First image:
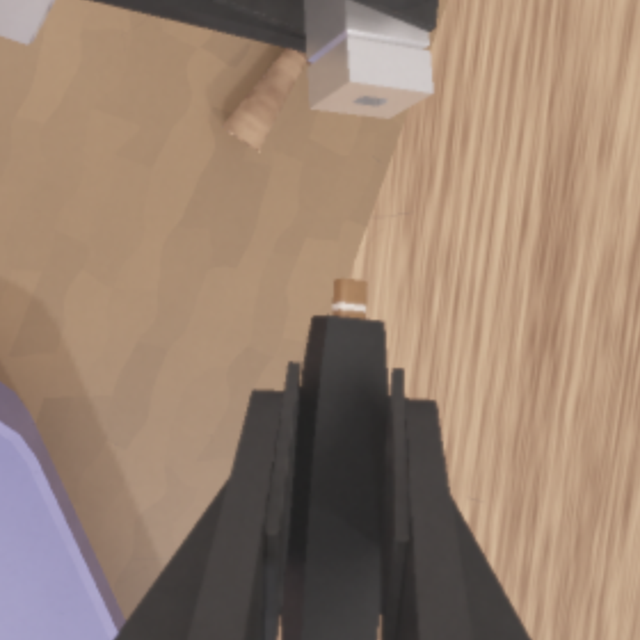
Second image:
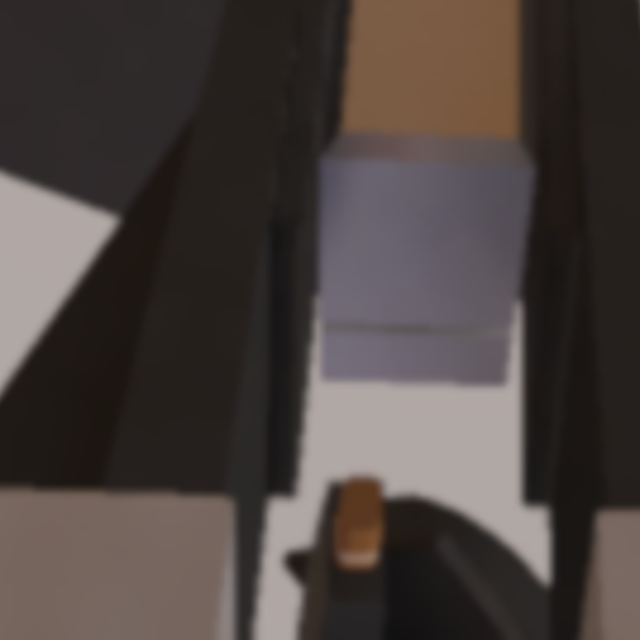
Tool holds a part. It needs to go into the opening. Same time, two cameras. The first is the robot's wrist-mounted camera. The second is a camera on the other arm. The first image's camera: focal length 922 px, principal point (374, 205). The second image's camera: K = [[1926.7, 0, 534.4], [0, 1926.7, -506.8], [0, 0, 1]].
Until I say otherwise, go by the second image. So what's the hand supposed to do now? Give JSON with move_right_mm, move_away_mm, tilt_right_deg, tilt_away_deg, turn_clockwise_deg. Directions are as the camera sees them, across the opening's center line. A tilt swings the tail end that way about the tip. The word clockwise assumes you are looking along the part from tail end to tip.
{"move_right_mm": 2.9, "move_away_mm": 2.8, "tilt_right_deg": 4, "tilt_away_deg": 5, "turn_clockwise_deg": -4}
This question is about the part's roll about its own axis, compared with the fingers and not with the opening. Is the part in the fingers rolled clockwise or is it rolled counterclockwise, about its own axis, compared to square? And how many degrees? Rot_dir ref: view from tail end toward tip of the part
32° clockwise
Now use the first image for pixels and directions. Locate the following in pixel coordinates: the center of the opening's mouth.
(370, 101)
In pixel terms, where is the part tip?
(350, 280)
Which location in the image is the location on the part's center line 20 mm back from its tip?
(341, 445)
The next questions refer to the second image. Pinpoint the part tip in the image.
(362, 502)
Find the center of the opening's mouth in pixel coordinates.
(418, 285)
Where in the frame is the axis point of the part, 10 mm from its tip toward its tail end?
(349, 579)
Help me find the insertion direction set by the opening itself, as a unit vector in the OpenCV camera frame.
[0.07, -0.78, -0.62]
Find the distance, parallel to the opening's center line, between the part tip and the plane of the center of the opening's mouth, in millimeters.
22.9 mm
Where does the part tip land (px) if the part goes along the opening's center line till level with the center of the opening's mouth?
(368, 328)
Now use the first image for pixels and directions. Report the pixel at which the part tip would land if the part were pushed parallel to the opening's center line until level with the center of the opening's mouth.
(340, 105)
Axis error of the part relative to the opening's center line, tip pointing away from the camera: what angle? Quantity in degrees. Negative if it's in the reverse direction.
-1
